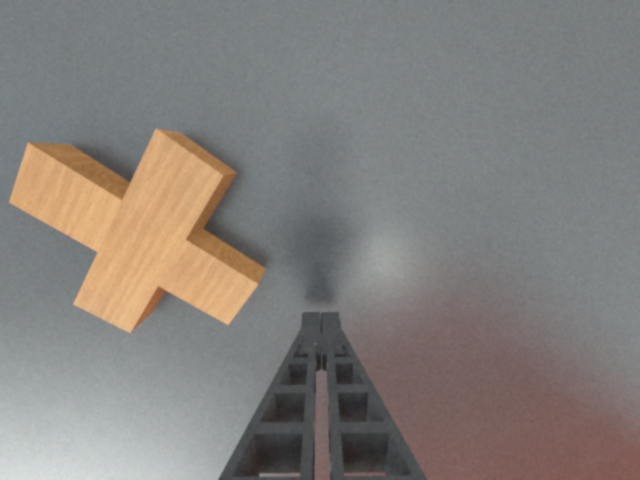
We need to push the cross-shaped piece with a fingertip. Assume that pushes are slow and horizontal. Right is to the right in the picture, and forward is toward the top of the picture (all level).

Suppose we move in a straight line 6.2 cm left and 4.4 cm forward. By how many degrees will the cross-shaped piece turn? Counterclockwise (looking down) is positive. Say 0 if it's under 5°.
10
